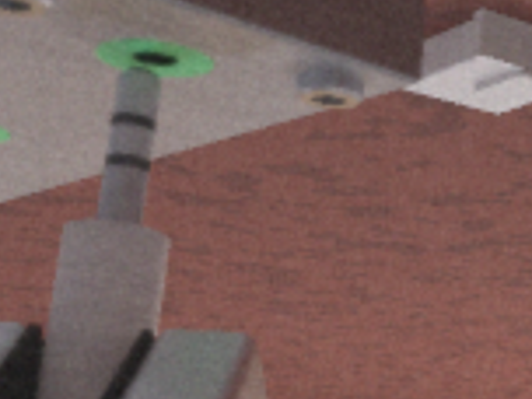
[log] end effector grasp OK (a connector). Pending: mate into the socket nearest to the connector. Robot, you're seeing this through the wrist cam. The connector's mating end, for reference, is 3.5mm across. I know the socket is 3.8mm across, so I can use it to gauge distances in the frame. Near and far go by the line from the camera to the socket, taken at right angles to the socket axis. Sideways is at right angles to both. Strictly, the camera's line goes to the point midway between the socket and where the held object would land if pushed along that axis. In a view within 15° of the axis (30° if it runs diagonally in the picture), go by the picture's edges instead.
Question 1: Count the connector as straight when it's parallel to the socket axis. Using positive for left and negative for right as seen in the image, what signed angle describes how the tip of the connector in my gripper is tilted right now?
-3°

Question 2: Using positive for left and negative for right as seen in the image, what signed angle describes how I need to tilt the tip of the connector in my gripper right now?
3°

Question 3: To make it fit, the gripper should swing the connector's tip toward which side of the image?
Left

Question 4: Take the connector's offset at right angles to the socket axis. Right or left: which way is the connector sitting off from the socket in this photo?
left

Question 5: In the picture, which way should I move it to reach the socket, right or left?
right

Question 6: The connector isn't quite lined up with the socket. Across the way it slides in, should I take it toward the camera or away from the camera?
toward
